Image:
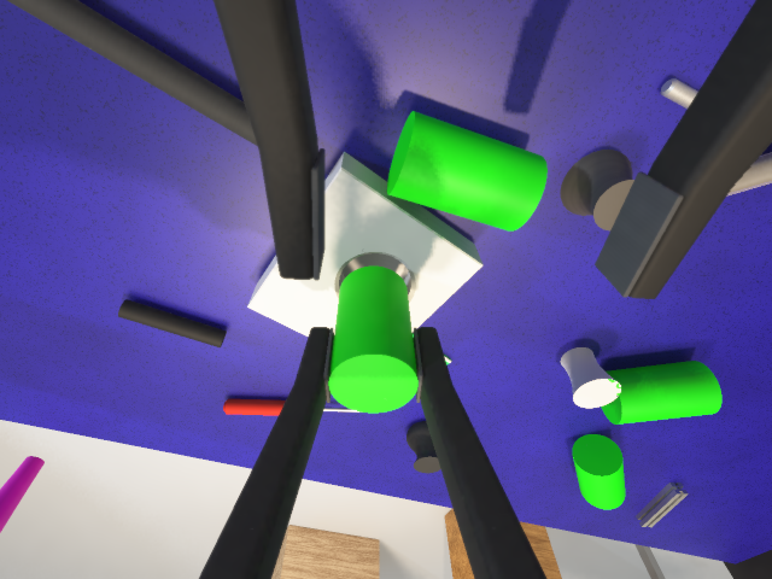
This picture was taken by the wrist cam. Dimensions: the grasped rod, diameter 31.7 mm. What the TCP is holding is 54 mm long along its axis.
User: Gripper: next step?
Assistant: It's lined up and straight, so push it straight in.
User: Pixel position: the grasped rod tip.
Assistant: (373, 294)
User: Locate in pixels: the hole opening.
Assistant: (375, 287)
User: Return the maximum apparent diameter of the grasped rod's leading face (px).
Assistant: 68 px
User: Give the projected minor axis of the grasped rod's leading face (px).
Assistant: 54 px
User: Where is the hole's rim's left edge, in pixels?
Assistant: (338, 287)
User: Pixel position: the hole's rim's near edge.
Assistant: (375, 255)
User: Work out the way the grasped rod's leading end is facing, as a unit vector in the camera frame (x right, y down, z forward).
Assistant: [0.00, -0.60, 0.80]
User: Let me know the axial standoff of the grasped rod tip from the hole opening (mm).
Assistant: 5 mm
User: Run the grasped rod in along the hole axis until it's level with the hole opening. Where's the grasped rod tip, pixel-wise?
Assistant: (373, 288)
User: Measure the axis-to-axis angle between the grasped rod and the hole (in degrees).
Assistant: 0 degrees
